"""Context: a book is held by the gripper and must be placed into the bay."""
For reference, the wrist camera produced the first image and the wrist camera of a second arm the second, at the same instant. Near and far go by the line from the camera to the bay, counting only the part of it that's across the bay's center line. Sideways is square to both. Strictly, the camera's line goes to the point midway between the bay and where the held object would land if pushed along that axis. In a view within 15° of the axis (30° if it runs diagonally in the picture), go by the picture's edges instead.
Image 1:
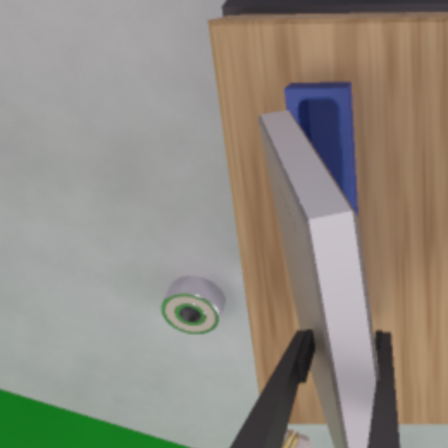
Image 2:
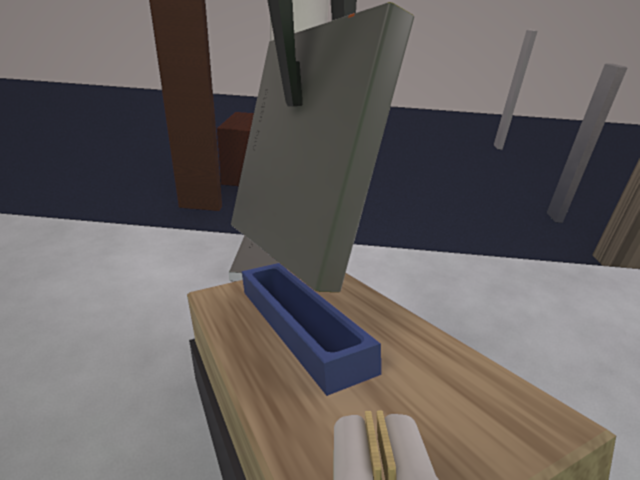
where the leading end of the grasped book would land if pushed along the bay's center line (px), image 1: (308, 217)
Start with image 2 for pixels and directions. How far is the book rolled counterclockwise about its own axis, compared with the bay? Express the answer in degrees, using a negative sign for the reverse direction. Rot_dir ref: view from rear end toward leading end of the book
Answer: 4
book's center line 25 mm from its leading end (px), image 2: (289, 190)
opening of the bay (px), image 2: (295, 298)
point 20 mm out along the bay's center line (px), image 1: (317, 245)
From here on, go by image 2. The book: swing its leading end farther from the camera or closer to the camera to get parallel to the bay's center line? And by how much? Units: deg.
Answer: 4 degrees farther
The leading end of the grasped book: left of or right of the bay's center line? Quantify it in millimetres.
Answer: 6 mm left
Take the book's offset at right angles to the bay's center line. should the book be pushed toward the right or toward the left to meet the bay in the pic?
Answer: toward the right
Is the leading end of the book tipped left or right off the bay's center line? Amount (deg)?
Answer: 19 degrees left
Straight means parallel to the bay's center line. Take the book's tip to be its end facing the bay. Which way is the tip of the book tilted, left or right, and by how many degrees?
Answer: Left, 19 degrees
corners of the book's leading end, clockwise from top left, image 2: (229, 224), (249, 227), (342, 293), (315, 292)
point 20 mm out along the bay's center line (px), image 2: (291, 252)
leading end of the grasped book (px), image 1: (297, 239)
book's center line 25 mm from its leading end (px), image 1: (311, 273)
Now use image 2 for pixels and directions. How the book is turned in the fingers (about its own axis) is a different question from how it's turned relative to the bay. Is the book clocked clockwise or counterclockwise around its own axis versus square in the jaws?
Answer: counterclockwise
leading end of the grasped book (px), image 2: (275, 252)
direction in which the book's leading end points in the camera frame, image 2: [-0.24, 0.95, 0.18]
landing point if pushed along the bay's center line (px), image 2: (280, 300)
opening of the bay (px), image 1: (325, 223)
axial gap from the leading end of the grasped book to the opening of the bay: 21 mm
